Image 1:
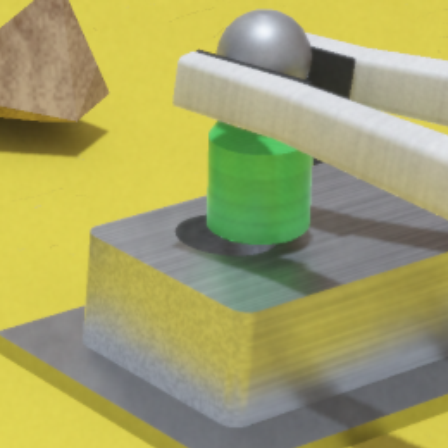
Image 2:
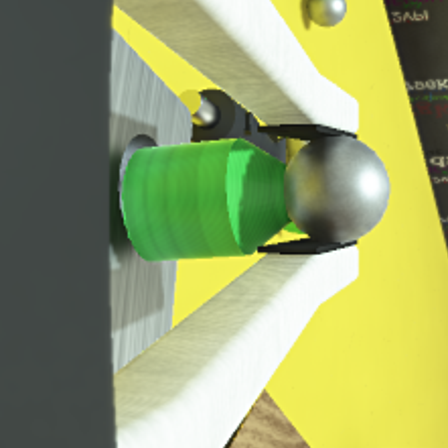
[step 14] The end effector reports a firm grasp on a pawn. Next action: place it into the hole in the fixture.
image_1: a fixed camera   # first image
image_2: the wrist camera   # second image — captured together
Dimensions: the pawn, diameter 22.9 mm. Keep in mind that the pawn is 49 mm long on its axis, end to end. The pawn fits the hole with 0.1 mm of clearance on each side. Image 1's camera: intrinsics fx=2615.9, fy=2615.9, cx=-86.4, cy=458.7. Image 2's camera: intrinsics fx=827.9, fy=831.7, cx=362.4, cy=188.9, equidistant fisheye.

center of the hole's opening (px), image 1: [226, 234]
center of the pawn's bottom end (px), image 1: [257, 224]
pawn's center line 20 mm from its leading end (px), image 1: [260, 140]
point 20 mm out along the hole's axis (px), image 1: [234, 151]
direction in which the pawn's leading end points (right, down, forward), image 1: [0.03, 0.87, 0.49]
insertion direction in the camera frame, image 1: [-0.03, 0.88, 0.48]
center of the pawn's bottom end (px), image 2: [145, 205]
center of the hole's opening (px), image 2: [145, 189]
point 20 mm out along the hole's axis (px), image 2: [233, 185]
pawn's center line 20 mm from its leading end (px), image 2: [239, 197]
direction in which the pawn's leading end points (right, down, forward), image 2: [-0.98, 0.08, 0.16]
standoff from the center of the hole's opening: 2.9 mm
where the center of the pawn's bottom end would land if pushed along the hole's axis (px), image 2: [133, 205]
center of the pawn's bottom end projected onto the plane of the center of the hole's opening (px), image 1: [256, 236]
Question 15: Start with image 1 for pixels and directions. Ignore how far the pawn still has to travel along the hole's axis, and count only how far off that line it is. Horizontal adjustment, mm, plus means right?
-6.6 mm
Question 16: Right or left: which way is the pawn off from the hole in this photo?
It's off to the right.
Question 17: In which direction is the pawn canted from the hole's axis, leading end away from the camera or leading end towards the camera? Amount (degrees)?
1° away
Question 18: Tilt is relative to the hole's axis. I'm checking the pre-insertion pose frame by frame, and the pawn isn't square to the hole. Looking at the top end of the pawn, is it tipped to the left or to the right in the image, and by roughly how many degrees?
To the left, about 3°
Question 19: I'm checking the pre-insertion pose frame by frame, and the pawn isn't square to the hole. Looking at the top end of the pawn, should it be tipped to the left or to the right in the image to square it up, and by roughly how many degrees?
To the right, about 3°
